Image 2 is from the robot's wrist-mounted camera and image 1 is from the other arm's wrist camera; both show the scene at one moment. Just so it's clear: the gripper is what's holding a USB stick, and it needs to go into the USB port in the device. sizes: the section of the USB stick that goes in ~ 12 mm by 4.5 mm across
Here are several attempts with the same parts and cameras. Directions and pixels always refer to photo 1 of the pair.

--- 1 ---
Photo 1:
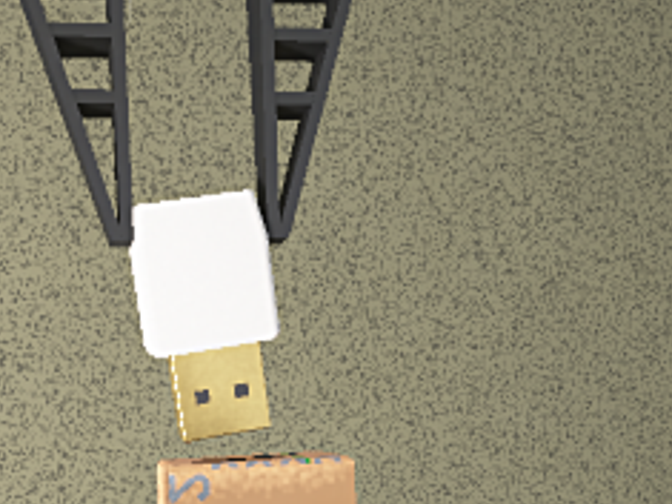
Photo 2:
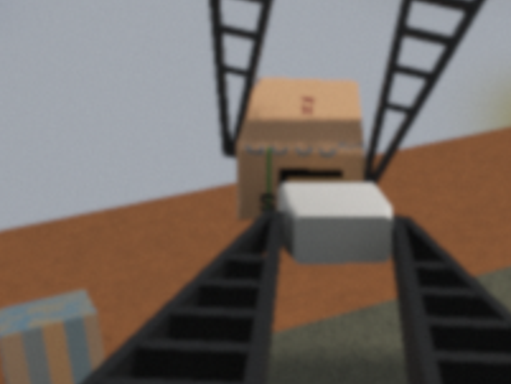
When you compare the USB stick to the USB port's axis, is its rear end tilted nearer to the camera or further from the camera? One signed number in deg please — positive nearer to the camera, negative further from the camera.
10
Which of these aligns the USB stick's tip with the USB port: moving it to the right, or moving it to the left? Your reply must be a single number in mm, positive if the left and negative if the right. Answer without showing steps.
-1.6
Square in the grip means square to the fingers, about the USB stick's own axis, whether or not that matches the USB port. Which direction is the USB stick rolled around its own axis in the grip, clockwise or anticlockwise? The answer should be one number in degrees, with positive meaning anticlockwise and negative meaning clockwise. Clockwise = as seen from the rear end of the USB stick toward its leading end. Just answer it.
1
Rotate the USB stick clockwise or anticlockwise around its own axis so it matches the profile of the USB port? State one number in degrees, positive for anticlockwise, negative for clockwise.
0
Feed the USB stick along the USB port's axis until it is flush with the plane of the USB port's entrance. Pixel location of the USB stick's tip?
(226, 460)

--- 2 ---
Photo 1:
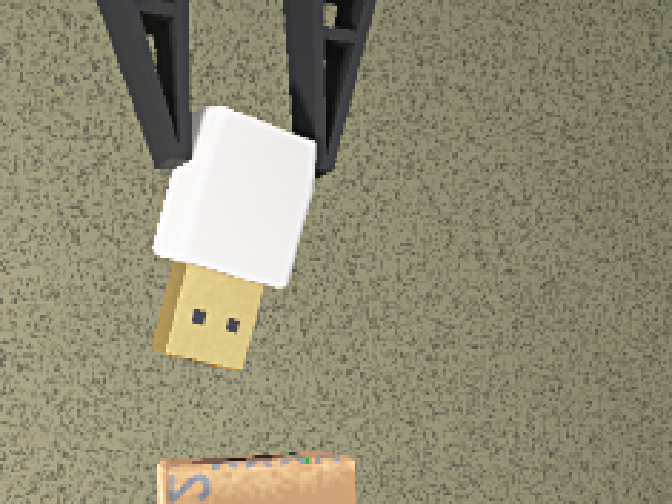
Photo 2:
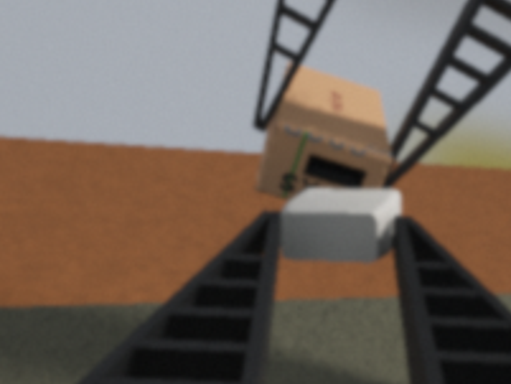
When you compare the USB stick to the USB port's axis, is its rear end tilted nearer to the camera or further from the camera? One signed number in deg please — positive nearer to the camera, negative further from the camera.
6
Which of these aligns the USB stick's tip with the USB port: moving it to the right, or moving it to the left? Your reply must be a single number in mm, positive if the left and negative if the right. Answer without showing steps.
-4.9
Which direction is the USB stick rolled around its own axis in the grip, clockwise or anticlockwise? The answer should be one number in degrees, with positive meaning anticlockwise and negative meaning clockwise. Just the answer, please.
4
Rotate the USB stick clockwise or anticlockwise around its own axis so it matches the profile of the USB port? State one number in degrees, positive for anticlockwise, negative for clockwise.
-22
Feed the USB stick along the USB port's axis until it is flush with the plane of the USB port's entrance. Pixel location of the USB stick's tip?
(201, 462)

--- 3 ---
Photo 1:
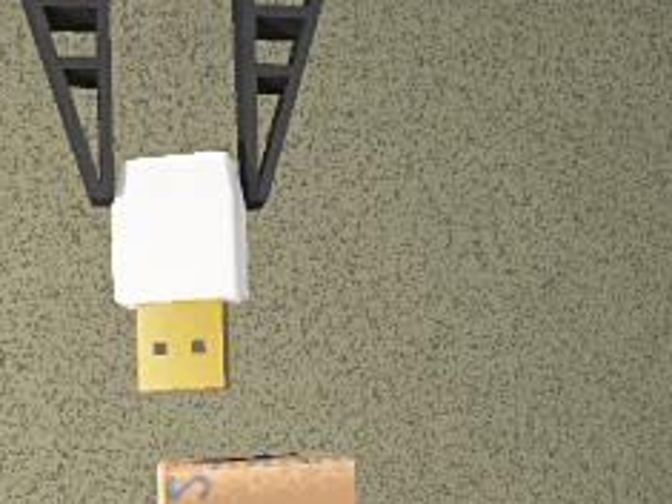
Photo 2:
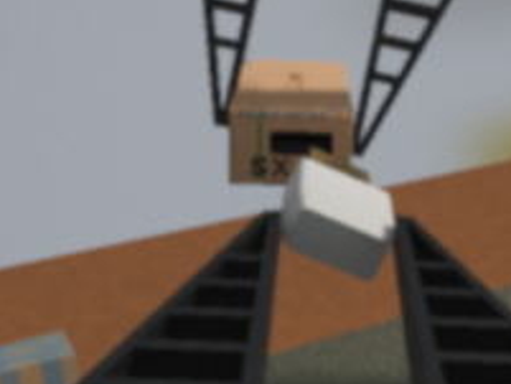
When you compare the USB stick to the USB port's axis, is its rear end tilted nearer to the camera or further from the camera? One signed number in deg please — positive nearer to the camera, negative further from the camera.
-3
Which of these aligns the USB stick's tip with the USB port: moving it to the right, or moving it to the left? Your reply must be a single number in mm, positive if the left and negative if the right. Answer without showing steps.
-6.8
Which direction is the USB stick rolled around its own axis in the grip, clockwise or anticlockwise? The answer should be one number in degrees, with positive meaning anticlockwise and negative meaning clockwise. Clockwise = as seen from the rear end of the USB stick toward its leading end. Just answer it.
-22
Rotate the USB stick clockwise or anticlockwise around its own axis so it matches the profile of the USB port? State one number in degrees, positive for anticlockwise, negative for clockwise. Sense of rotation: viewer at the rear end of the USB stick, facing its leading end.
22
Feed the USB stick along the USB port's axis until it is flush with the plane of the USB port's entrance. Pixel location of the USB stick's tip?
(188, 461)

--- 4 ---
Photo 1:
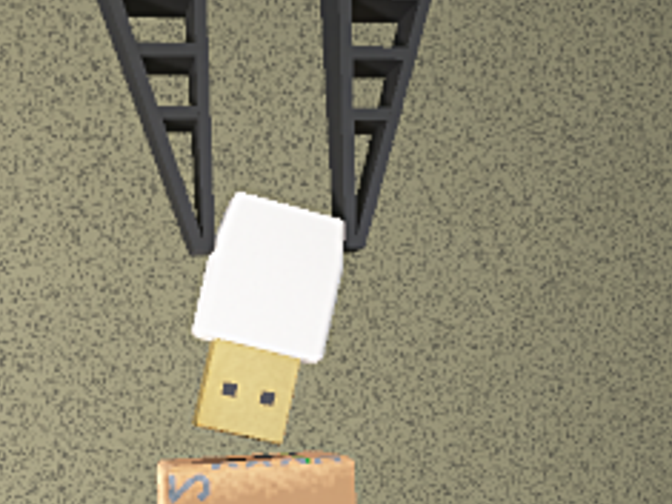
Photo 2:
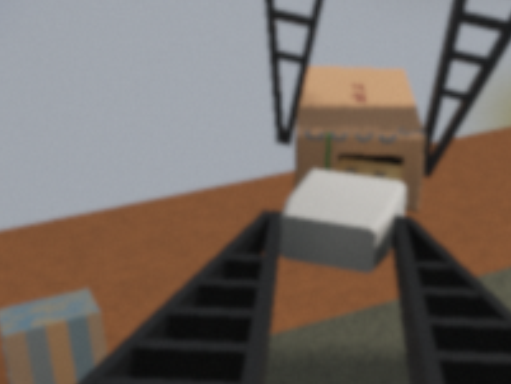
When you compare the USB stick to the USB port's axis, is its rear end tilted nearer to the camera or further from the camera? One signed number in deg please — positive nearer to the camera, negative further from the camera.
-3
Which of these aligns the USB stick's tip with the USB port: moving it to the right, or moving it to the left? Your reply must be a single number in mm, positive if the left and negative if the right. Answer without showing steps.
-0.1
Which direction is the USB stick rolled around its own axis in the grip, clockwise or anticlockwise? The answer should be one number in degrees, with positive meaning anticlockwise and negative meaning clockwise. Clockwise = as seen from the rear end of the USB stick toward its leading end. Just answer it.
0
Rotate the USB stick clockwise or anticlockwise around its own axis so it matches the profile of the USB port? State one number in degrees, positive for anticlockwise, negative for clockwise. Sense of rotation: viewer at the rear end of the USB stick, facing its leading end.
0
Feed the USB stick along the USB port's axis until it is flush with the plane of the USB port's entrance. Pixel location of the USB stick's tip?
(237, 459)
